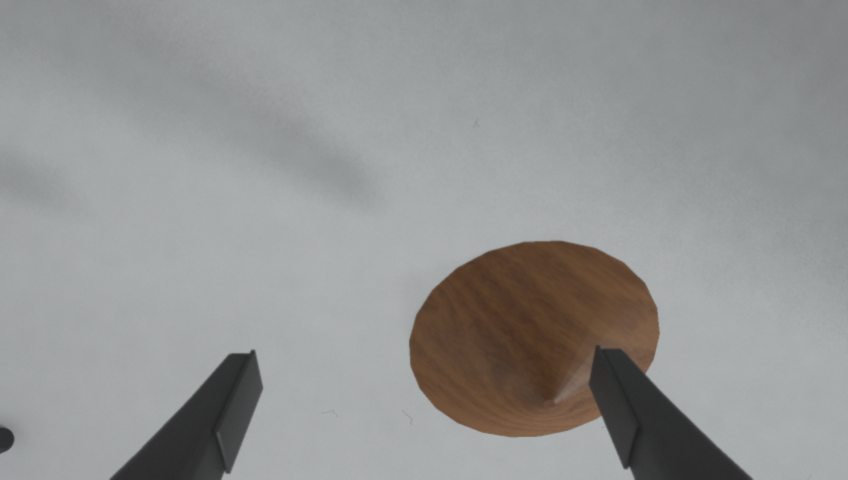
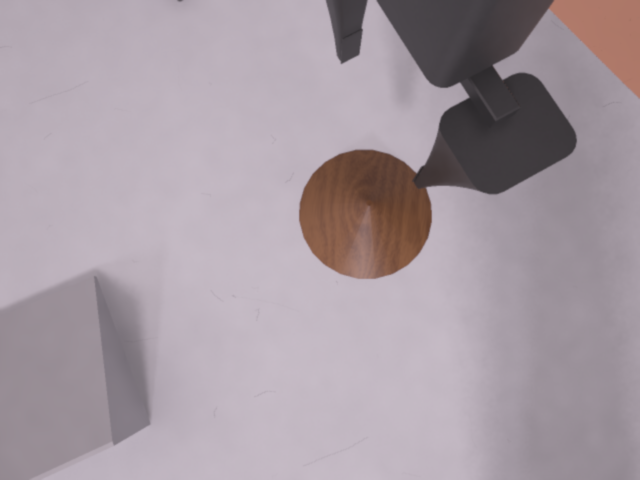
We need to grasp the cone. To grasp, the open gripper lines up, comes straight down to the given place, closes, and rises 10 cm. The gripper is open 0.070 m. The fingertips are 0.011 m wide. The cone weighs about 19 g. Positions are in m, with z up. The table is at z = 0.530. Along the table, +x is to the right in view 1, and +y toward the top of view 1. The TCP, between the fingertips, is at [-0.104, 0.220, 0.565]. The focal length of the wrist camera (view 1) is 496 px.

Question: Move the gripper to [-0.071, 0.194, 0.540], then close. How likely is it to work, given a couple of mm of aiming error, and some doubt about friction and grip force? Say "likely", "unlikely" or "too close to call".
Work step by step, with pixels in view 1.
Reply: Open fingertips: [416, 376] and [666, 373]
Their height above the table: 0.010 m
Way in: clear.
The fingers overlap it by 0.011 m from their tips.
They meet a corner or a slope.
That's too steep for friction to hold.
Answer: unlikely
